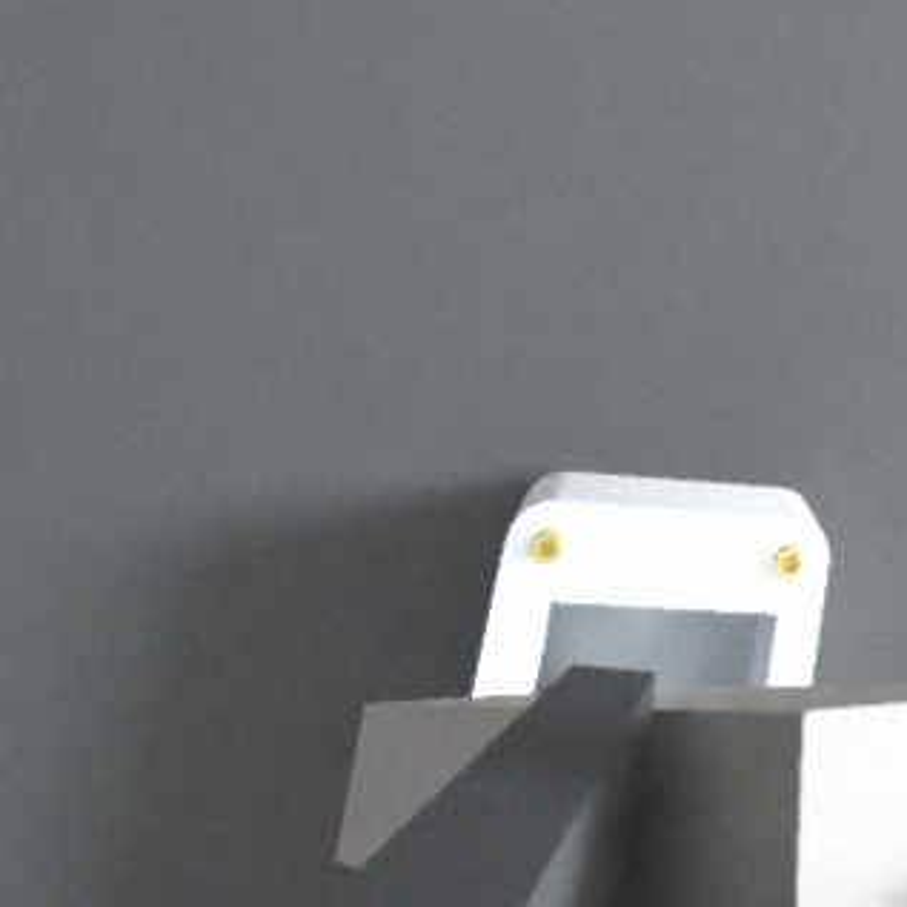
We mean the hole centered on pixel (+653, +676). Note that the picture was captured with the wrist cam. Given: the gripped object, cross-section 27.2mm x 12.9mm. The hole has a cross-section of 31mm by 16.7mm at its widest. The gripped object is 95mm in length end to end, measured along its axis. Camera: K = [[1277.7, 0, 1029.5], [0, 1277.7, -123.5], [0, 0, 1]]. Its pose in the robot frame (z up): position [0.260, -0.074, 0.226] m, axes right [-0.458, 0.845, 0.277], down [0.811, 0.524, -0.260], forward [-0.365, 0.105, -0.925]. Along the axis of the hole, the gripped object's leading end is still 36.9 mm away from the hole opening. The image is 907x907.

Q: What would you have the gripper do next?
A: Swing the gripped object's back end 20 degrees left and 16 degrees to the far side, pivoting on its tip. Twist it 2 degrees clockwise, as seen from its back end. Shift the gripped object 17.3 mm right and 2.3 mm to the far side. Then slide it straight in.

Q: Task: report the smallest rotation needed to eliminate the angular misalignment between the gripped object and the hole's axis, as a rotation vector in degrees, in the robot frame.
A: [12, 22, 0]

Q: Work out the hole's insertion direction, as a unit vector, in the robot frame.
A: [0.00, 0.00, -1.00]

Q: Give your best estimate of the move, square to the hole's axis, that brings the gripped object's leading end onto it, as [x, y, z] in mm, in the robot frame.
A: [-5.3, 16.6, 0.0]

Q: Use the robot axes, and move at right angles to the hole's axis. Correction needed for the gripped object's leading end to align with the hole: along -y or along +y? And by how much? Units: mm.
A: +y, 16.6 mm
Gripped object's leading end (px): (489, 767)
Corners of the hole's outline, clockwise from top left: (548, 601), (778, 613), (757, 750), (519, 743)
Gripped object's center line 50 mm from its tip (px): (685, 791)
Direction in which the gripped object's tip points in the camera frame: [-0.60, 0.43, 0.68]
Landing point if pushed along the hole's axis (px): (521, 660)
